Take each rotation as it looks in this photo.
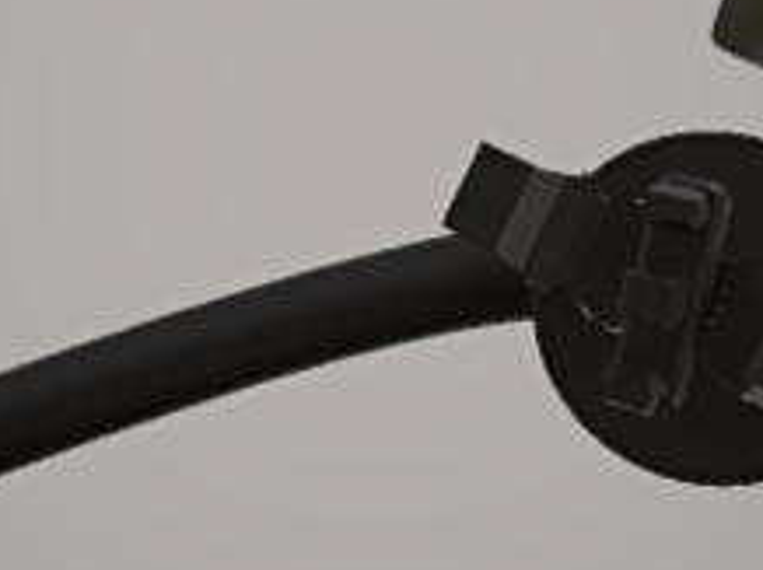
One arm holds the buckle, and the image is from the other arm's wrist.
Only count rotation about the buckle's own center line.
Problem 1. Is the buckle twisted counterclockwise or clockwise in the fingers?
Counterclockwise

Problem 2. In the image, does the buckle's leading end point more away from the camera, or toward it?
Toward
